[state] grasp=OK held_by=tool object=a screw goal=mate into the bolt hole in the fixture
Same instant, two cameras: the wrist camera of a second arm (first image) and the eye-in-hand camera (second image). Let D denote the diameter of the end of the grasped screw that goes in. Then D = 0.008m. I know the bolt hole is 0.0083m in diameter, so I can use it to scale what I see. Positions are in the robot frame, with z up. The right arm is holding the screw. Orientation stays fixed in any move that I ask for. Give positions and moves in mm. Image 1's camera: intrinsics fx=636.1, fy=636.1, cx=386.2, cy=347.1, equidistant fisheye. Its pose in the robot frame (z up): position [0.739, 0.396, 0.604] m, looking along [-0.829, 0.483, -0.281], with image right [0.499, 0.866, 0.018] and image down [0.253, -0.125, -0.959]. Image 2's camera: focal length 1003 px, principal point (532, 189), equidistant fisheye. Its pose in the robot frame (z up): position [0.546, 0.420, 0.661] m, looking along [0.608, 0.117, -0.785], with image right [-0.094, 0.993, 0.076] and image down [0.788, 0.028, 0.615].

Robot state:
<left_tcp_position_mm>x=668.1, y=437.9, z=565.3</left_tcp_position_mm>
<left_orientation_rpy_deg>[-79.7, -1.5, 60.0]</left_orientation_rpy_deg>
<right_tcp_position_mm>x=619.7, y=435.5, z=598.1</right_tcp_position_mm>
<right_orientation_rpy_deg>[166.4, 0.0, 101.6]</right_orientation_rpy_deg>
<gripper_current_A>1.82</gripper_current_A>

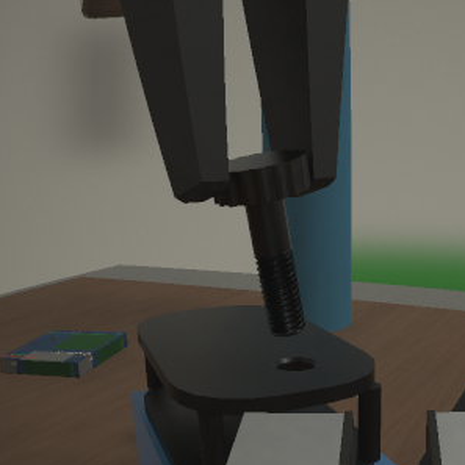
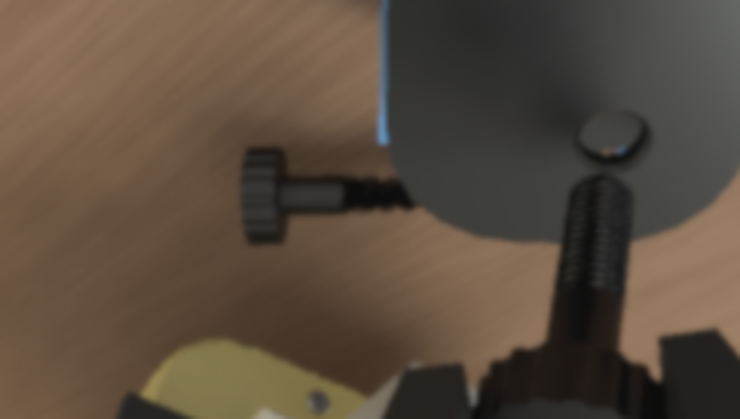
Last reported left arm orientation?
[-79.7, -1.5, 60.0]
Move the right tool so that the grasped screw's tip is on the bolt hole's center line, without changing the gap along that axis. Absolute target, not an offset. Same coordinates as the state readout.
x=617.8, y=437.8, z=598.1
